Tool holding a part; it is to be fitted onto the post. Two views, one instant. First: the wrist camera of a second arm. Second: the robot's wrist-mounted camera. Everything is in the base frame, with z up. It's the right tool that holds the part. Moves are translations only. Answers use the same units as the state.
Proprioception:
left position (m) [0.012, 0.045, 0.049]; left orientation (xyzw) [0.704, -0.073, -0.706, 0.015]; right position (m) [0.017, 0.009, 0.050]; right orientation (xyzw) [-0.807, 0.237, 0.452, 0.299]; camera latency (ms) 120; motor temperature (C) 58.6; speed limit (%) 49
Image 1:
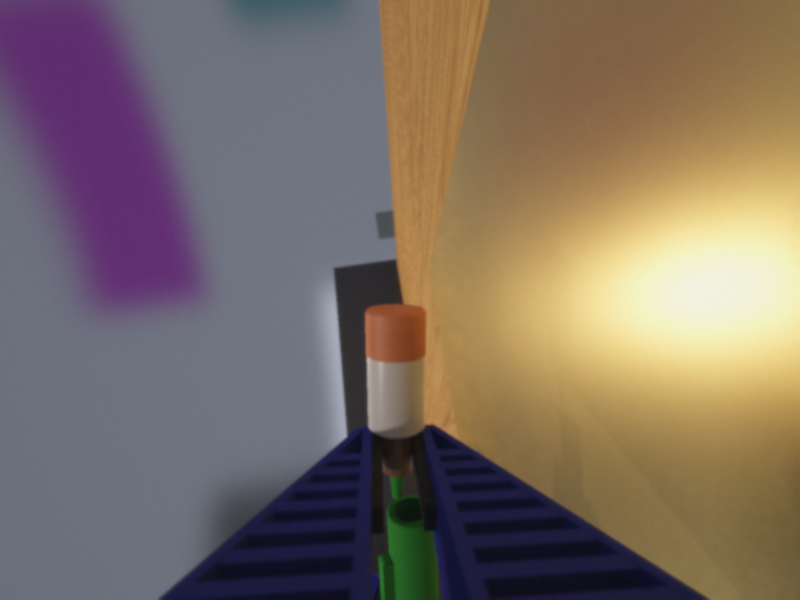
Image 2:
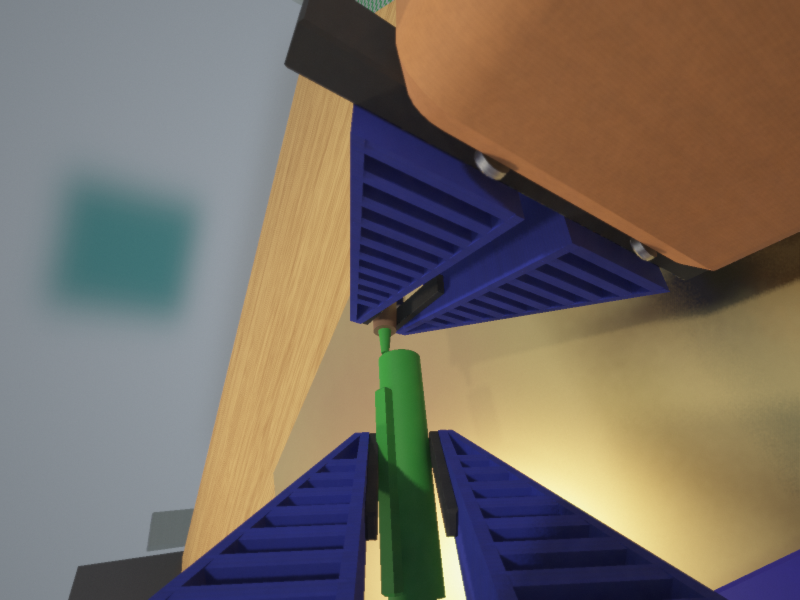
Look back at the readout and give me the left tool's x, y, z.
[0.012, 0.045, 0.049]
